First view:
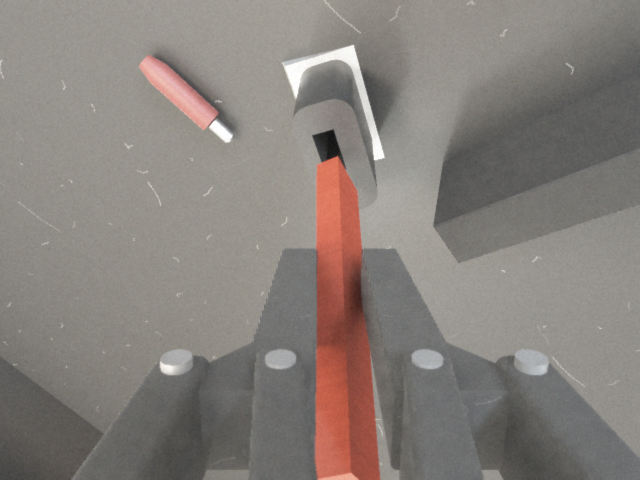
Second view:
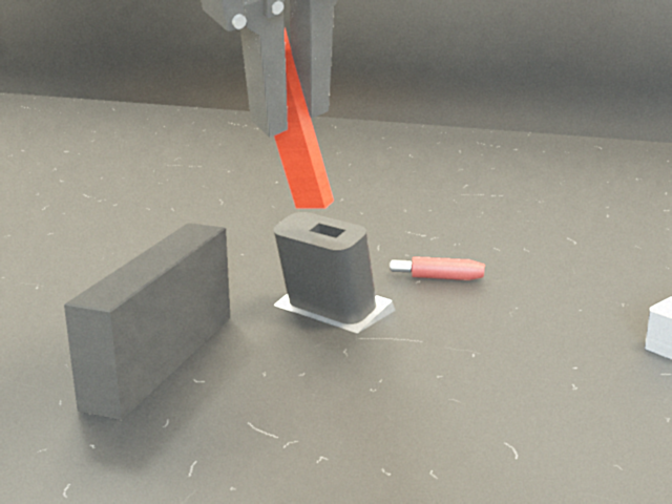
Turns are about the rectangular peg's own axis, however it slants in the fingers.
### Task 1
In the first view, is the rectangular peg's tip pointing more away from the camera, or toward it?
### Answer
Away
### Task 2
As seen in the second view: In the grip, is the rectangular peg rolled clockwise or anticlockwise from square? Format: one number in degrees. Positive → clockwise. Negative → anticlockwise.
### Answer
-26
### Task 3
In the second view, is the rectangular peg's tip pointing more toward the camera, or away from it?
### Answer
Away
